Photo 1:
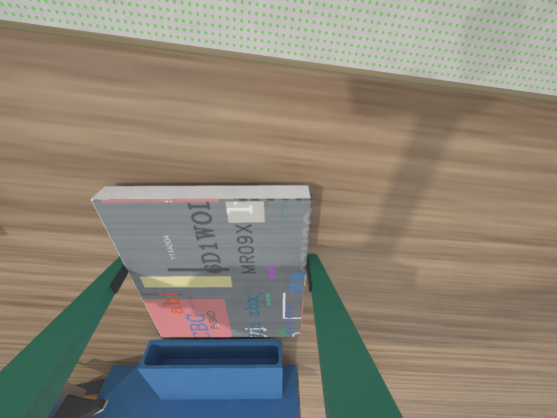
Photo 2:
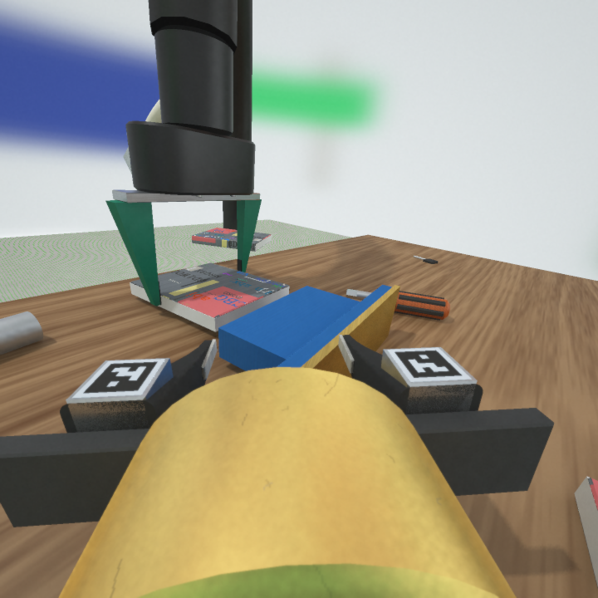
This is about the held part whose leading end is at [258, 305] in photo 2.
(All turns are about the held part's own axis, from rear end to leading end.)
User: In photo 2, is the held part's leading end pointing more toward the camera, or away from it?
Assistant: Toward

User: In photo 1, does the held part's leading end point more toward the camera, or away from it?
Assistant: Away
